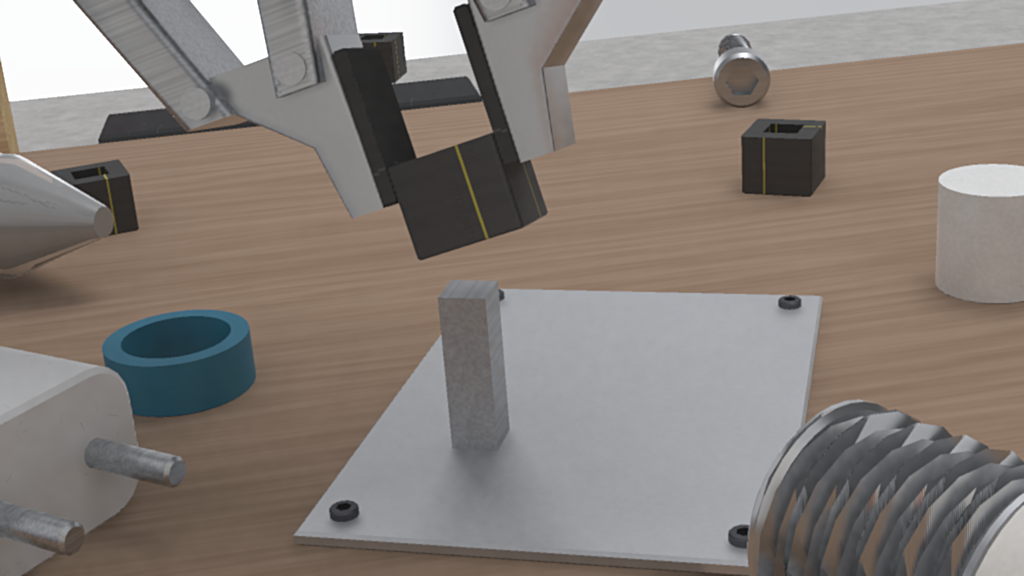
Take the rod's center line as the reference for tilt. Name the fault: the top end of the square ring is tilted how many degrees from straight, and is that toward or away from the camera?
15.9 degrees away from the camera
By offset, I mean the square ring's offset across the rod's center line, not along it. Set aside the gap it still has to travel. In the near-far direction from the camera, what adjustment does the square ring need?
Move it farther from the camera.
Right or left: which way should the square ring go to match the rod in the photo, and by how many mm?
Left, 3 mm
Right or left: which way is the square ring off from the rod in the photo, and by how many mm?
Right, 3 mm
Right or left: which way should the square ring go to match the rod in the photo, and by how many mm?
Left, 3 mm
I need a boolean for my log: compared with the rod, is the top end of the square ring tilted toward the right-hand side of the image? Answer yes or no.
no
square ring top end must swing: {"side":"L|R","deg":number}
{"side":"R","deg":13.7}
